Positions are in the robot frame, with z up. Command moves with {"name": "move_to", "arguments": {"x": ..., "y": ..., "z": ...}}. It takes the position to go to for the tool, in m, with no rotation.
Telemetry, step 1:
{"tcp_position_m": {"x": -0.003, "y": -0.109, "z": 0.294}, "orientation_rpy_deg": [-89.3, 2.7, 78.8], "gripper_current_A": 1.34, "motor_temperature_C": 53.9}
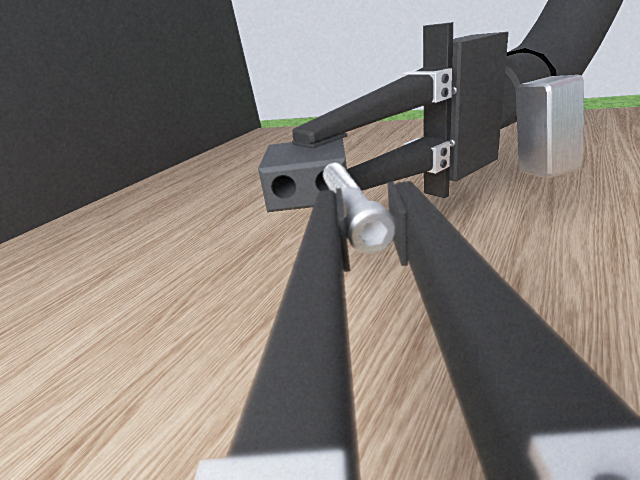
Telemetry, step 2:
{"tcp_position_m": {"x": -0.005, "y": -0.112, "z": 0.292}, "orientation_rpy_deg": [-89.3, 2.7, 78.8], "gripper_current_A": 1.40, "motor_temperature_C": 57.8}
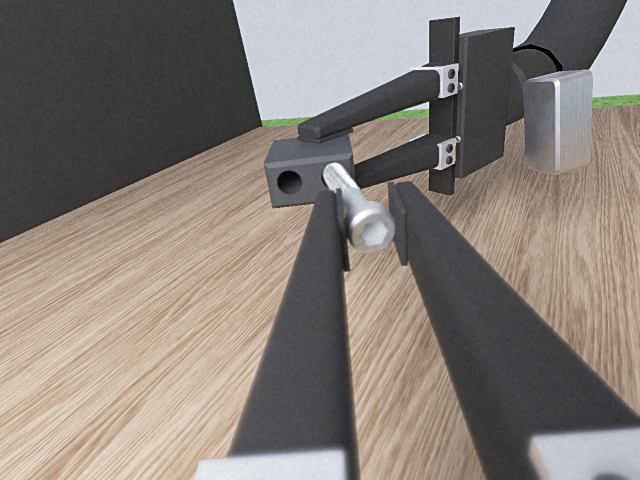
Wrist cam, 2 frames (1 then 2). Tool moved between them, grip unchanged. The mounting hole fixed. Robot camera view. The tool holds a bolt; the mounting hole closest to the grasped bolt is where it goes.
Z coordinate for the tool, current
0.292 m
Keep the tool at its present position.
{"name": "move_to", "arguments": {"x": -0.005, "y": -0.112, "z": 0.292}}
